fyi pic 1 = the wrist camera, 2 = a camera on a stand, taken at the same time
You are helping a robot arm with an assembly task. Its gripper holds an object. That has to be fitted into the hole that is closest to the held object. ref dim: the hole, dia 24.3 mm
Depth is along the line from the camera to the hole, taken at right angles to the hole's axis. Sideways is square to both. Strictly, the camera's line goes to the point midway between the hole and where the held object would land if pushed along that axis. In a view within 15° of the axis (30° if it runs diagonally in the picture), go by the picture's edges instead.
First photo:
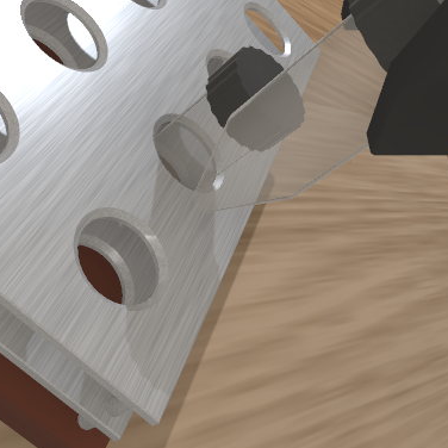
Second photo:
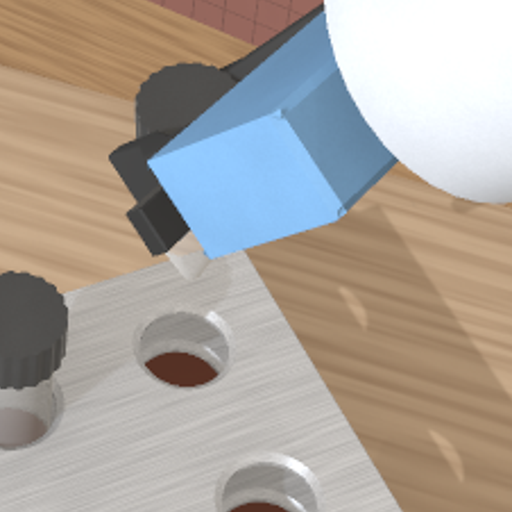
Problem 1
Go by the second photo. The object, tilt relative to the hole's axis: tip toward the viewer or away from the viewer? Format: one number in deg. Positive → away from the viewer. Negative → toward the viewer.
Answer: 3
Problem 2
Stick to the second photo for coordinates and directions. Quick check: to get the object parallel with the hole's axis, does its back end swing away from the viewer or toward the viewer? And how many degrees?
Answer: away, 3°
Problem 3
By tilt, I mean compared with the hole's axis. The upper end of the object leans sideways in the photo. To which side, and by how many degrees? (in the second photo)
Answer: Left, 5°
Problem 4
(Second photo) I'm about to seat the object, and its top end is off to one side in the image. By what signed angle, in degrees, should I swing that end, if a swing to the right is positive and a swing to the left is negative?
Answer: 5°
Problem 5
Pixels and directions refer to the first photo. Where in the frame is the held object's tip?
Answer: (202, 202)
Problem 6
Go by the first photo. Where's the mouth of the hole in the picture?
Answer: (123, 257)
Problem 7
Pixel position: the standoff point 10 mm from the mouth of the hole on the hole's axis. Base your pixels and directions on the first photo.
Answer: (147, 240)
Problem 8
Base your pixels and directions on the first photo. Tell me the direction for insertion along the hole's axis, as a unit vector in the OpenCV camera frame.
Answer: [-0.66, 0.44, 0.61]
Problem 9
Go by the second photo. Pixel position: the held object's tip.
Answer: (191, 271)
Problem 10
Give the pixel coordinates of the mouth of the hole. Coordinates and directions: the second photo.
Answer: (184, 345)
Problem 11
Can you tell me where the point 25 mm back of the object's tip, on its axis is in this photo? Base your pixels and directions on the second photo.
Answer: (191, 208)
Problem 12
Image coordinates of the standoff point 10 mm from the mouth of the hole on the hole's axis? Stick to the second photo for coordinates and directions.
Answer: (187, 321)
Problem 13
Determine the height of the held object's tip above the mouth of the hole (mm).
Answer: 30.1 mm
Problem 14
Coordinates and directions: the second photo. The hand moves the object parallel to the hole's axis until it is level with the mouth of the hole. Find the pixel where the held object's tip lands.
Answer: (182, 345)
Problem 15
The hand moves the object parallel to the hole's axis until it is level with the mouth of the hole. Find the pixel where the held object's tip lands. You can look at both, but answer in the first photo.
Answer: (125, 257)
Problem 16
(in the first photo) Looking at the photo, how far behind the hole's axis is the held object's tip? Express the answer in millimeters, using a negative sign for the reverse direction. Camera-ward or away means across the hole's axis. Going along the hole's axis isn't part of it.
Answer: 0.6
